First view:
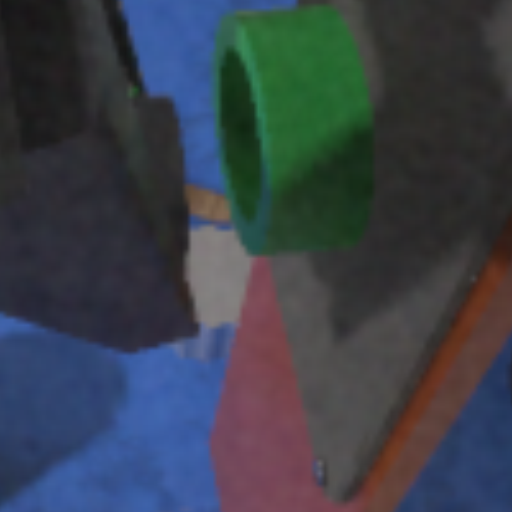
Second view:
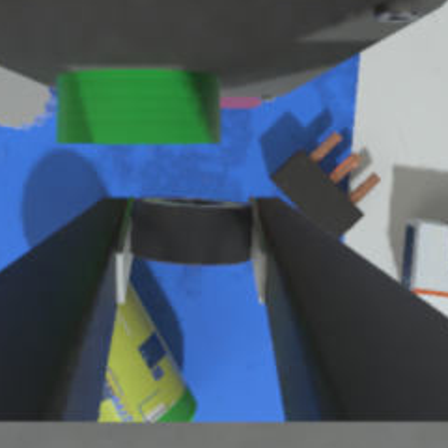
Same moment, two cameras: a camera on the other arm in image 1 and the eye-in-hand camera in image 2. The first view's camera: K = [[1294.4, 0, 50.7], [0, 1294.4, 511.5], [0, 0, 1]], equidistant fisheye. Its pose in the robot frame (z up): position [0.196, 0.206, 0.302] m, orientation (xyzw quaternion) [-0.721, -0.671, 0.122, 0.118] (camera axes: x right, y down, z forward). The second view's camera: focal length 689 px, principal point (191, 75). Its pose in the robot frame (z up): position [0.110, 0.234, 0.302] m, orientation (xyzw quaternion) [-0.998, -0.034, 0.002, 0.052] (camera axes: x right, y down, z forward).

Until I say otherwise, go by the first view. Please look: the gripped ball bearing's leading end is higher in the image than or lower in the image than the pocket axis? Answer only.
Lower

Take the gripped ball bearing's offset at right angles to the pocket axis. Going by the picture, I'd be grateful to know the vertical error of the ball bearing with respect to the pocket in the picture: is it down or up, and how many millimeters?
Down, 5.6 mm

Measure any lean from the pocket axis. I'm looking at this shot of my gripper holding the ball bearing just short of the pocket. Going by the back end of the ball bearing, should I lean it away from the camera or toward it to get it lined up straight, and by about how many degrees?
Toward the camera, 2°

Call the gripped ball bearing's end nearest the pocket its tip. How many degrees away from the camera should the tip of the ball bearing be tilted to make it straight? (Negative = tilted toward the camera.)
2°

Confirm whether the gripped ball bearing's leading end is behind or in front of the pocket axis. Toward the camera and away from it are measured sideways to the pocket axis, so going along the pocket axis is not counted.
In front

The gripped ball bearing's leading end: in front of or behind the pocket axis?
In front
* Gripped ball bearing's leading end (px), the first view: (174, 186)
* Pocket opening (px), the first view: (239, 134)
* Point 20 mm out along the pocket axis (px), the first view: (83, 151)
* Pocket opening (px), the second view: (139, 143)
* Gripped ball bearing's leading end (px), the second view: (193, 202)
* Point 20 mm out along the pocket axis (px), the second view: (138, 249)
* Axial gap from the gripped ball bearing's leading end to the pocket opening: 10.7 mm
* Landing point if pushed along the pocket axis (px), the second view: (193, 143)
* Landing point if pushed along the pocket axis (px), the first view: (262, 178)
